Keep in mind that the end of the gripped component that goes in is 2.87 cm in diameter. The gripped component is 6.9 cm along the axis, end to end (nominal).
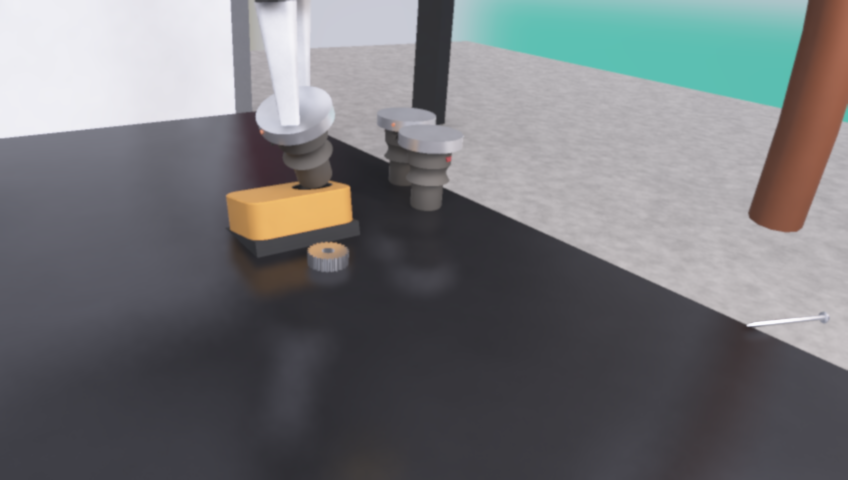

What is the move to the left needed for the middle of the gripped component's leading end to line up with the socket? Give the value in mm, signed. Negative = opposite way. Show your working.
Tip at (315, 176), socket at (312, 185)
Gap along the axis ≈ 7.6 mm
Pushed straight in, it lands at (316, 185)
Its miss has a component of 3.9 px to the right
Scale that way ≈ 1.24 px/mm
Offset = 3.9 / 1.24 = 3.1 mm
=> 3.1
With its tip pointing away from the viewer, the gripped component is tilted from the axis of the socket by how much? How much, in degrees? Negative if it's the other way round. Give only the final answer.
32
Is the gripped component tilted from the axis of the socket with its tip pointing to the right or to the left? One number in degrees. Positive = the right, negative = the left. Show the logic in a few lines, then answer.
Tip at (315, 176)
50 mm back along its center line: (300, 129)
If it were straight, that would be at (309, 114)
The difference has a component of 10.7 px to the left
At about 1.3 px/mm, that's 10.7 / 1.3 = 8.2 mm
Its back end leans asin(8.2 / 50) = 9° that way, so its tip points to the right
=> 9
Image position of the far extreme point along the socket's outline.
(311, 182)
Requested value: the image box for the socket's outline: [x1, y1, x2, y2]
[292, 182, 331, 189]
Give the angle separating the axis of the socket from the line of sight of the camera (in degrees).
80 deg
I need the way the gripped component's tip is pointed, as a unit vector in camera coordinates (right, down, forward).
[0.11, 0.67, 0.74]
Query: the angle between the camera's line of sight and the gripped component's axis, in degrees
49 deg
